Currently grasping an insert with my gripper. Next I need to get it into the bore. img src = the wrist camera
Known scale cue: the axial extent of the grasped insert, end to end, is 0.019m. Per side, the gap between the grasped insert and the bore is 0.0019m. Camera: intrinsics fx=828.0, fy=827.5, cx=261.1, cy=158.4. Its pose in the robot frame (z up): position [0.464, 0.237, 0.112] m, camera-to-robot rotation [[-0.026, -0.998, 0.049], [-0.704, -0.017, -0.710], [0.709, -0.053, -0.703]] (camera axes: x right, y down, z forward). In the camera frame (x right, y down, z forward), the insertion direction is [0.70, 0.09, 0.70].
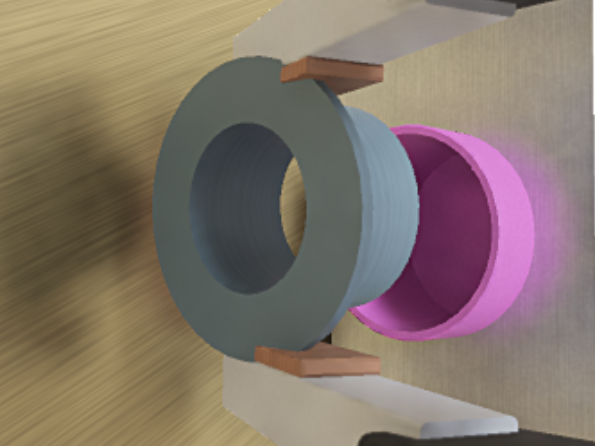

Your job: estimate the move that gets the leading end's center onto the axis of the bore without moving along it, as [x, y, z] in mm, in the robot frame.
[-3.1, 0.2, -3.8]
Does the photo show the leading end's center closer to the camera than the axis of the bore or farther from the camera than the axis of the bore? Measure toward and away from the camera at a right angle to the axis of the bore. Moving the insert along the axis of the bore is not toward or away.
closer
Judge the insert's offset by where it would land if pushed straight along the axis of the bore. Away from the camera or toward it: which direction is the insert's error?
Toward the camera.
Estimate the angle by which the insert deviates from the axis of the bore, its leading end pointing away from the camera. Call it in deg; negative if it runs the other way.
-1
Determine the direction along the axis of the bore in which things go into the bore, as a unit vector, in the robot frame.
[-0.07, -1.00, 0.00]
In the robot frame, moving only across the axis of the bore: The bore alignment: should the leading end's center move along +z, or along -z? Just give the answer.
-z
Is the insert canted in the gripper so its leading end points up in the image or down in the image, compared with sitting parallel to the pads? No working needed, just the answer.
up
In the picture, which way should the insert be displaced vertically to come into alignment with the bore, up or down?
Down
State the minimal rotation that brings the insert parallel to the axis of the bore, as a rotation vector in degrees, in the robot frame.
[1, 0, -3]
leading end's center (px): [335, 206]
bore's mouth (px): [402, 231]
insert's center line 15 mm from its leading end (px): [263, 207]
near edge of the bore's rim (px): [491, 237]
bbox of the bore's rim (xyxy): [327, 133, 491, 331]
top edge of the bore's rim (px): [407, 133]
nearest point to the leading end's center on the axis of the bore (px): [315, 227]
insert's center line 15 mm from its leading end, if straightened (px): [265, 201]
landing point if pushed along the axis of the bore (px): [421, 213]
